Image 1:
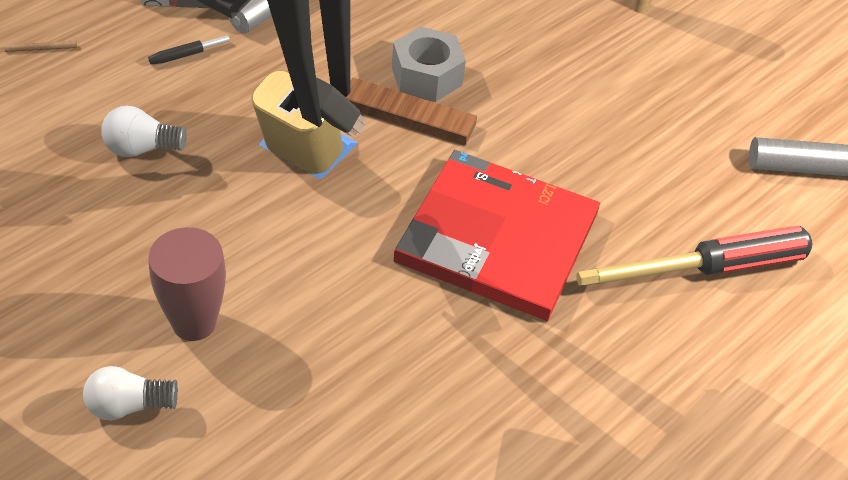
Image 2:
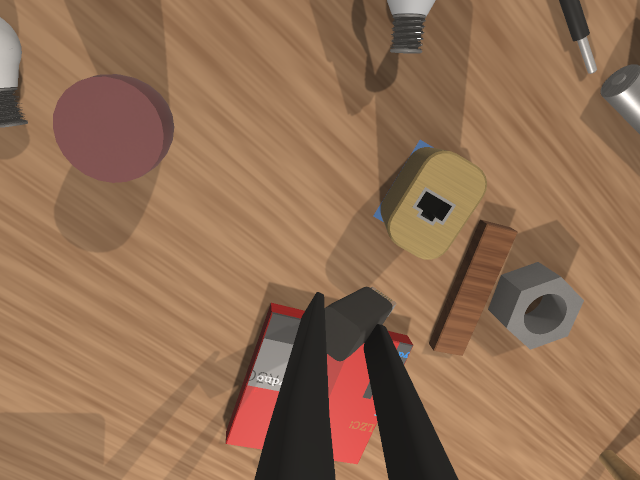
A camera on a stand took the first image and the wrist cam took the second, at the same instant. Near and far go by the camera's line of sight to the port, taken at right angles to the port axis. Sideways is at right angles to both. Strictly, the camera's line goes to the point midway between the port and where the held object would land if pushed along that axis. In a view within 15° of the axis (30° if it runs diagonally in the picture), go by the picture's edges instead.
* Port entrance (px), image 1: x=291, y=101
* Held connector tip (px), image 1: x=354, y=125
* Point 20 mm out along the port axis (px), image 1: x=285, y=78
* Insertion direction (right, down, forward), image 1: [0.06, 0.47, 0.88]
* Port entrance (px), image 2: x=434, y=206
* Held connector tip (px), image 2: x=380, y=301
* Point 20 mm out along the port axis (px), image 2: x=444, y=215
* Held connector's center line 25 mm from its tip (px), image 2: x=363, y=313
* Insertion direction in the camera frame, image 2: [0.06, -0.24, 0.97]
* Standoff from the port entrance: 10 mm
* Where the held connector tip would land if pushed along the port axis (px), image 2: x=379, y=292
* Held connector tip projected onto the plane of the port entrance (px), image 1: x=357, y=136
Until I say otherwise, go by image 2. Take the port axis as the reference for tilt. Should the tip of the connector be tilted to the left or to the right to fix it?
The tip should be tilted to the left.
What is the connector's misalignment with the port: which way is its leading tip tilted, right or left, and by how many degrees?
Right, 11 degrees
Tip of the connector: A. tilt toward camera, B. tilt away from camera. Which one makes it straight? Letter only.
A
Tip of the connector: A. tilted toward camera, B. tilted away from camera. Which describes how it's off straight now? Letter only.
B
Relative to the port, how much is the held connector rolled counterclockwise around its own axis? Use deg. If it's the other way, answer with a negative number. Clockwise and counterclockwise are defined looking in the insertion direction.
0
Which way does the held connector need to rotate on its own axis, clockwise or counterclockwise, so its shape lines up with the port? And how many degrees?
0°
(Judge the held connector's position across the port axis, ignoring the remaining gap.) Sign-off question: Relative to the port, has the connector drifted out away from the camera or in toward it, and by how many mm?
Out away from the camera, 24 mm
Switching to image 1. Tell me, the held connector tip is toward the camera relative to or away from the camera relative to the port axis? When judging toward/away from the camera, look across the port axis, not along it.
Toward
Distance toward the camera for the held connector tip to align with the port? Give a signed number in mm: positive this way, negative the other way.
-31
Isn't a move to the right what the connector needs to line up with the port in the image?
No
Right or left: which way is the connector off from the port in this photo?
It's off to the right.
